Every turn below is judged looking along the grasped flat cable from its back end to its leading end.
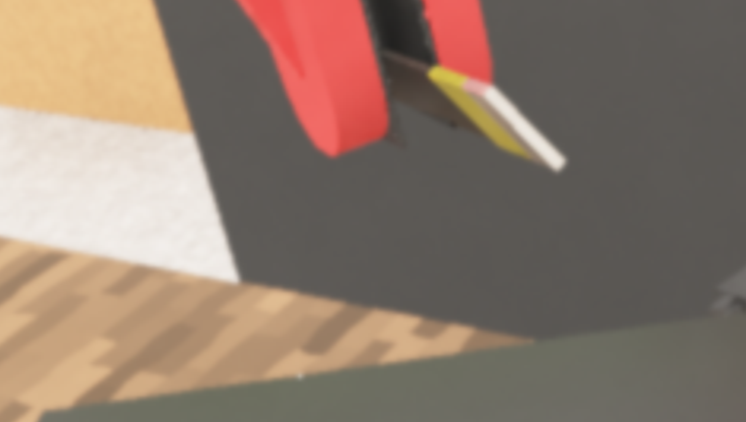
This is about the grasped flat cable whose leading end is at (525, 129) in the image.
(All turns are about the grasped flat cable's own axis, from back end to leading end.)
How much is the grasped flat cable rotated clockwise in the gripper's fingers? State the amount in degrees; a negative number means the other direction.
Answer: 28.7
